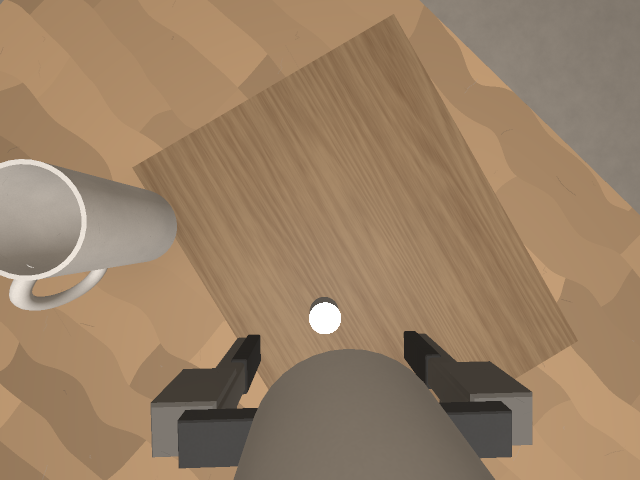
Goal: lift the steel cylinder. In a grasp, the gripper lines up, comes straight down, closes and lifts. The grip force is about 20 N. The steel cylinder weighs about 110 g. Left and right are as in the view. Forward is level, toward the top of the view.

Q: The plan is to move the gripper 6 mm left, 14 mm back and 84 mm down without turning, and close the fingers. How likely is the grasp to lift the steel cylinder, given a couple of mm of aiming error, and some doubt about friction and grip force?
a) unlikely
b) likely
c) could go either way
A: b
